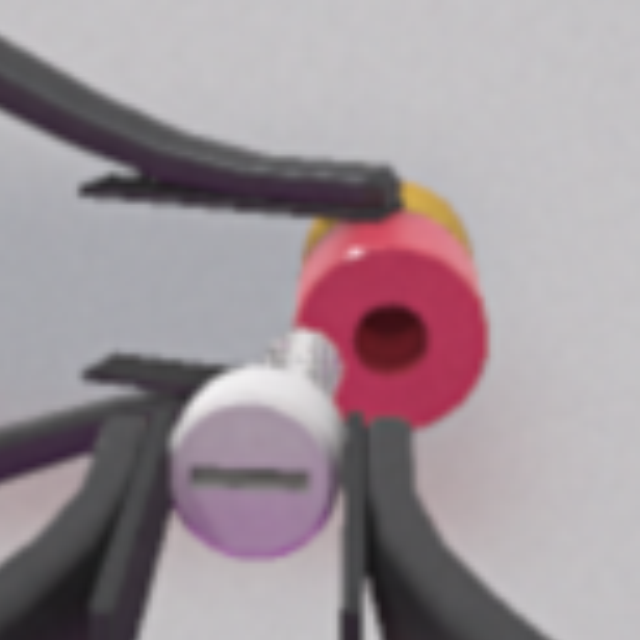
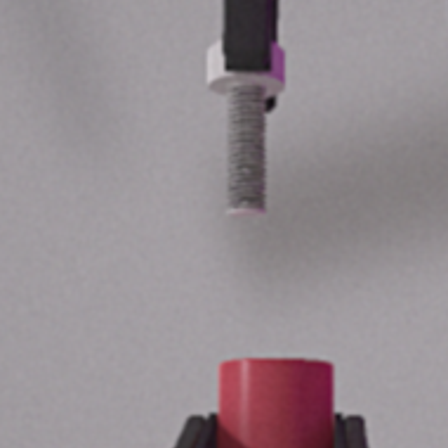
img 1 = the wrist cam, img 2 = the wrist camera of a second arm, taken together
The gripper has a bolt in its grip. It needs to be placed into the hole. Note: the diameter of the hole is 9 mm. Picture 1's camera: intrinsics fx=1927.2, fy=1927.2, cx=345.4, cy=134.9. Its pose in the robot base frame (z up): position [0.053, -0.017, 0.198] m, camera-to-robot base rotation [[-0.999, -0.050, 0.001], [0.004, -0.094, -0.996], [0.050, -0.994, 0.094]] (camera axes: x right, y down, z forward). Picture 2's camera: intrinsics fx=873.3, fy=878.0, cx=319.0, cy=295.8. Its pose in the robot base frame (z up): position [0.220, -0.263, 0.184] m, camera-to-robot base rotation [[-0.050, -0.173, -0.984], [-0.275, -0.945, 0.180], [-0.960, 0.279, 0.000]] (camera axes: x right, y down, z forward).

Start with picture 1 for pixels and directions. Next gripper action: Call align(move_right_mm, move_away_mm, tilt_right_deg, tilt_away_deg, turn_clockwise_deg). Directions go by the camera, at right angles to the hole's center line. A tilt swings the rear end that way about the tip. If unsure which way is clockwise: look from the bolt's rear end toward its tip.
align(9.5, 5.3, 6, 0, 0)
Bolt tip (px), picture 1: (303, 367)
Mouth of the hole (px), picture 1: (391, 340)
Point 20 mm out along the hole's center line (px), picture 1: (393, 394)
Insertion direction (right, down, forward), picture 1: [0.01, -0.18, 0.98]
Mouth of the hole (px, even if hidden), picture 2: (276, 363)
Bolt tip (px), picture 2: (246, 214)
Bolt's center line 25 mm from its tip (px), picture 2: (246, 87)
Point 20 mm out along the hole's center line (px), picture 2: (277, 264)
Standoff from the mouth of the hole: 28.1 mm
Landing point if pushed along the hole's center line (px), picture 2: (245, 358)
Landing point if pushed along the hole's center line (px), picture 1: (310, 294)
